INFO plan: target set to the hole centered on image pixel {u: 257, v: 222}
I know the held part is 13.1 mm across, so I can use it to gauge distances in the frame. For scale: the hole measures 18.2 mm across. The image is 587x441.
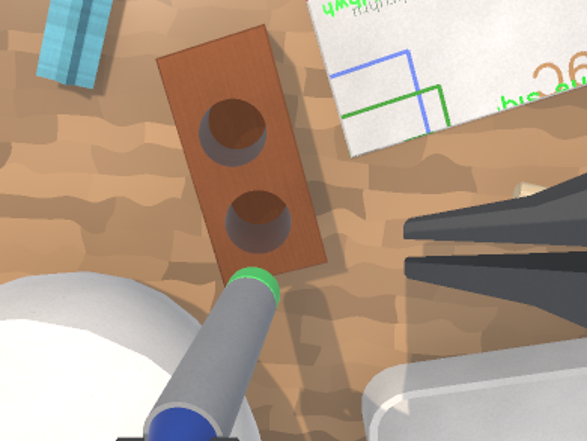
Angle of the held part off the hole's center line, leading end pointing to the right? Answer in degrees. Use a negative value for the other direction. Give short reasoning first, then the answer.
Leading end at (254, 291)
50 mm back along its center line: (207, 387)
If it were straight, that would be at (250, 388)
The difference has a component of 42.6 px to the left
At about 5.69 px/mm, that's 42.6 / 5.69 = 7.5 mm
Its rear end leans asin(7.5 / 50) = 9° that way, so its leading end points to the right
Final answer: 9

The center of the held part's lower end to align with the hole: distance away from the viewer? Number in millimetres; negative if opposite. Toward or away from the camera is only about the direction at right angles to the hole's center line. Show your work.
Leading end at (254, 291), hole at (257, 222)
Gap along the axis ≈ 24.9 mm
Pushed straight in, it lands at (255, 260)
Its miss has a component of 38.1 px away from the viewer
Scale that way ≈ 3.45 px/mm
Offset = 38.1 / 3.45 = 11.0 mm
Final answer: -11.0

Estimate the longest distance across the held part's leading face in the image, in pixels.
45

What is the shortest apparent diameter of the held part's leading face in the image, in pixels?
41

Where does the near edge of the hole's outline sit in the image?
(259, 190)

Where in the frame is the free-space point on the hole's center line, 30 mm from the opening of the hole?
(256, 254)

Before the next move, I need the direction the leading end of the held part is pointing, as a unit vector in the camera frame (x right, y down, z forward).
[0.27, -0.27, 0.92]

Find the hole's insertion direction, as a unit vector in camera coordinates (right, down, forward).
[0.12, -0.27, 0.96]

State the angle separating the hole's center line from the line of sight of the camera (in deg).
14
